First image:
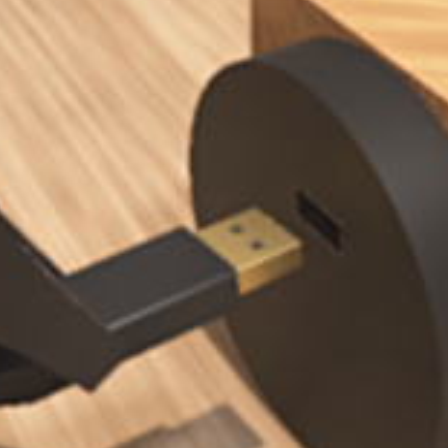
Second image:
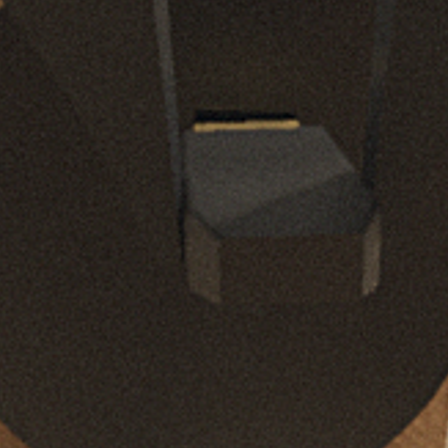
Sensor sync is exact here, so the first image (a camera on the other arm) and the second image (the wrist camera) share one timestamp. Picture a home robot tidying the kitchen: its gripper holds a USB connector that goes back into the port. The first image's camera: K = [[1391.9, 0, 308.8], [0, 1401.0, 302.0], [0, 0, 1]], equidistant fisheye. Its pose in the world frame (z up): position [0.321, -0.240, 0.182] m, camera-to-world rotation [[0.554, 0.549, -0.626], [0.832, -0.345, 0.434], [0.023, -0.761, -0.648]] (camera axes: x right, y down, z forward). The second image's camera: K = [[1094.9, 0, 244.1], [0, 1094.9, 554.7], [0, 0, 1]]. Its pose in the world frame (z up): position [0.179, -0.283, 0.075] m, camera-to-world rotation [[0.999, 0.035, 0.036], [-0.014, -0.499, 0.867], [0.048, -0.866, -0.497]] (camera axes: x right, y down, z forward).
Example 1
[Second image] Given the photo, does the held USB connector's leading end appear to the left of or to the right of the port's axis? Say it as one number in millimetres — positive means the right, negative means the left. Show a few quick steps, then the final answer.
Tip at [246, 143], port at [245, 132]
Gap along the axis ≈ 7.4 mm
Pushed straight in, it lands at [245, 132]
Its miss has a component of 0.0 px to the left
Scale that way ≈ 8.19 px/mm
Offset = 0.0 / 8.19 = 0.0 mm
Answer: 0.0
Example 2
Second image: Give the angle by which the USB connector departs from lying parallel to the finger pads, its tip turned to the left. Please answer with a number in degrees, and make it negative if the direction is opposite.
+4
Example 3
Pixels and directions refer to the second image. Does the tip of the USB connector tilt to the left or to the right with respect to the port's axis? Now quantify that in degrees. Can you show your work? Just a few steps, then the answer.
Tip at [246, 143]
50 mm back along its center line: [288, 260]
If it were straight, that would be at [256, 255]
The difference has a component of 32.2 px to the right
At about 13.01 px/mm, that's 32.2 / 13.01 = 2.5 mm
Its tail end leans asin(2.5 / 50) = 3° that way, so its tip points to the left
Answer: 3° left
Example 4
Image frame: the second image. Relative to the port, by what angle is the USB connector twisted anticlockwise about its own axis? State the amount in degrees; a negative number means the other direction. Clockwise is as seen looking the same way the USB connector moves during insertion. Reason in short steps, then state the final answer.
Across its tip, its midline runs from [194, 144] to [297, 141]
Matched to the port, that would run from [194, 141] to [297, 145]
So it's rolled about 4° anticlockwise
Answer: +4
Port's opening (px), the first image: [319, 220]
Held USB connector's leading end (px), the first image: [278, 236]
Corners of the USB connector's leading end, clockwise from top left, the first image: [255, 206], [301, 242], [302, 267], [256, 231]
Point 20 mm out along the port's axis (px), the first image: [206, 264]
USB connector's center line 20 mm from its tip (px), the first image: [166, 286]
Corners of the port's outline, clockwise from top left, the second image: [194, 108], [298, 113], [295, 156], [193, 151]
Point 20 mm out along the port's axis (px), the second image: [248, 163]
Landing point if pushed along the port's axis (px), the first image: [319, 220]
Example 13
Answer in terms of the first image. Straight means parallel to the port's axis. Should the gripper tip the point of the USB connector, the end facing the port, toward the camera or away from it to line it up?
Toward the camera
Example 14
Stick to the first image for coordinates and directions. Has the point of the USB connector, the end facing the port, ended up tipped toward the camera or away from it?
Away from it
